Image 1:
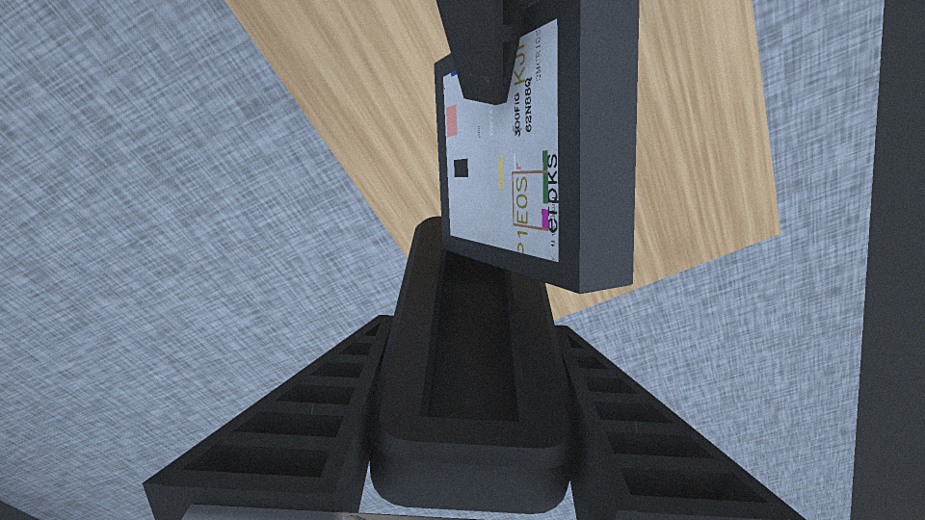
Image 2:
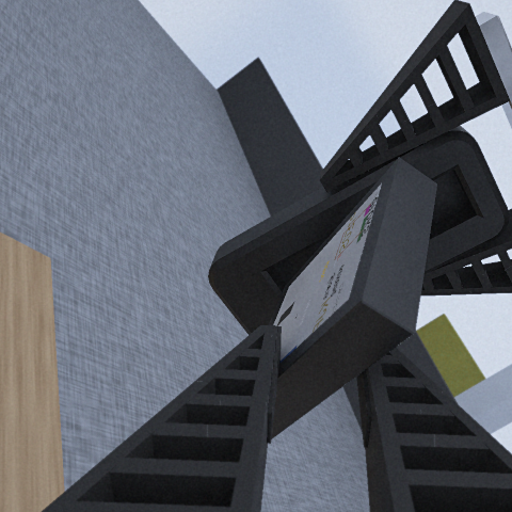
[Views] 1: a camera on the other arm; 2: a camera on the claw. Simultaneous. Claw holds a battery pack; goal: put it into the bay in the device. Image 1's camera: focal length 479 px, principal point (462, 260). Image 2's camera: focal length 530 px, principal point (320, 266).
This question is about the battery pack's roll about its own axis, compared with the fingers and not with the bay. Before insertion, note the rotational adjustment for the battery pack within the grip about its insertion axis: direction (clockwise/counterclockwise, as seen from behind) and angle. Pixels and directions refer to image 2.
Counterclockwise, 28°
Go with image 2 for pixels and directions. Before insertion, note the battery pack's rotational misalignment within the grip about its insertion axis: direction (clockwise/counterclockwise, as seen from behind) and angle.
Clockwise, 28°
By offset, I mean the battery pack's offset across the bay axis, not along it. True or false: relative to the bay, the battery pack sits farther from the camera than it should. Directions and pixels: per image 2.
False
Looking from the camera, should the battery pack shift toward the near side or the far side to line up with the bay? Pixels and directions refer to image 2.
Far side
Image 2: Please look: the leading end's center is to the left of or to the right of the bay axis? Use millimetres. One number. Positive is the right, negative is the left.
-5.3
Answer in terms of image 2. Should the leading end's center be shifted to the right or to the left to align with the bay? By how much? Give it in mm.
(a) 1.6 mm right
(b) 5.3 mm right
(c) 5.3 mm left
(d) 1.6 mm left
b
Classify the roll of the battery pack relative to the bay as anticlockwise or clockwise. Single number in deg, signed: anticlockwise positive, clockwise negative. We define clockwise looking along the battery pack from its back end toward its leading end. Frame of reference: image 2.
26
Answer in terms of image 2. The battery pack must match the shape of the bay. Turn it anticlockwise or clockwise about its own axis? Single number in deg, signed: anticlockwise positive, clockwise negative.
-26
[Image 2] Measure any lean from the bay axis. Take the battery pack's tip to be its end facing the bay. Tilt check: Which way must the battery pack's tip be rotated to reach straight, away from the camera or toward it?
The tip must be rotated 13° away from the camera.
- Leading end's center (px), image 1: (516, 263)
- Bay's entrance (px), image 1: (474, 306)
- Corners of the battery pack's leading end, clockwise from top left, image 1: (443, 249), (480, 245), (632, 285), (579, 294)
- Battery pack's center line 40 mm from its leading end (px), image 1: (513, 92)
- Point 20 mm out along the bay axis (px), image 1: (480, 237)
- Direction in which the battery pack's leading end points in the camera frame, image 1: [0.04, 0.98, 0.18]
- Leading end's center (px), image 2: (351, 241)
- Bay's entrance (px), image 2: (369, 245)
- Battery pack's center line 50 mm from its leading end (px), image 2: (309, 374)
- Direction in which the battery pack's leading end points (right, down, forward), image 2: [0.24, -0.66, 0.72]
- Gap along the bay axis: 12.2 mm
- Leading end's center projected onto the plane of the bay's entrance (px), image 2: (349, 225)
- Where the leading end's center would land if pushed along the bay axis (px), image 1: (511, 304)
